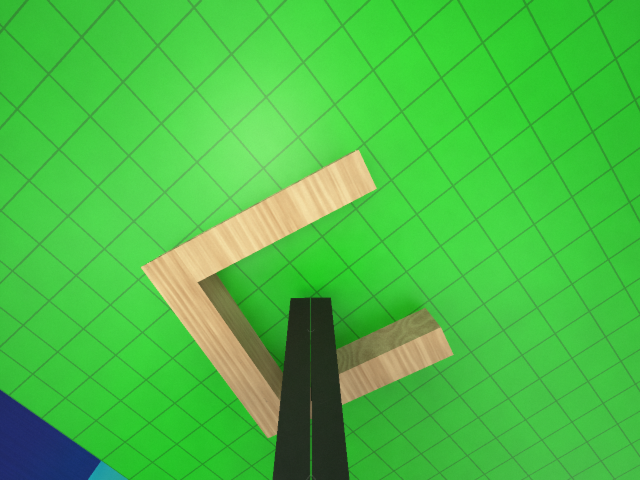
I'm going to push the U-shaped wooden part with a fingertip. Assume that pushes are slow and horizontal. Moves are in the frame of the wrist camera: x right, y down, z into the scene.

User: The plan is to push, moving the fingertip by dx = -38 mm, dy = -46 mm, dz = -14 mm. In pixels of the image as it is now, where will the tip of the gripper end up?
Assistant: (210, 196)

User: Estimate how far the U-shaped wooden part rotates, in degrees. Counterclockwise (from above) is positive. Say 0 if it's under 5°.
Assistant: 6
